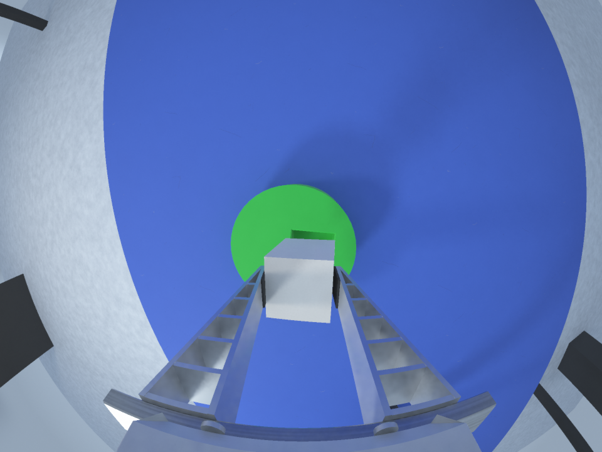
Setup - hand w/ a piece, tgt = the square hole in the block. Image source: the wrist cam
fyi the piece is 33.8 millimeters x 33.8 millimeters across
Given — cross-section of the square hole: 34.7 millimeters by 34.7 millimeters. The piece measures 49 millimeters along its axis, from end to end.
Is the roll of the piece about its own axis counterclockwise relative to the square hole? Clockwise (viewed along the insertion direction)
Yes

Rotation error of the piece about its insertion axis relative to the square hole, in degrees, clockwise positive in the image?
-4

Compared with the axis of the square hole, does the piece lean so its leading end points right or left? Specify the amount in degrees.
Right, 5°

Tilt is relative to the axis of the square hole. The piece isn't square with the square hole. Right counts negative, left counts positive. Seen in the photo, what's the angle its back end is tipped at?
5°

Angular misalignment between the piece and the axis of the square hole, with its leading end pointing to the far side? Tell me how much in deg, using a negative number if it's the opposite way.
3

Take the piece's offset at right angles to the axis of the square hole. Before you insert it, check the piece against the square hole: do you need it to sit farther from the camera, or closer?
Farther

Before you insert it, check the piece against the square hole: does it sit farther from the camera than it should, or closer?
Closer
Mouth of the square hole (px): [311, 252]
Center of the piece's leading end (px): [309, 263]
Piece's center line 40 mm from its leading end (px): [300, 284]
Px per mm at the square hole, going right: 1.2
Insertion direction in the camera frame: [0.07, -0.19, 0.98]
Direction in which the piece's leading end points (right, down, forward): [0.15, -0.13, 0.98]

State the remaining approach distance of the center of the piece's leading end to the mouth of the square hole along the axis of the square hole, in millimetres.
Can't tell exactly at this size: roughly 15 to 36 mm. A closer look would settle it.
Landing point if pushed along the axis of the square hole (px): [310, 249]
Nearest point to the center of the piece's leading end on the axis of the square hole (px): [310, 266]
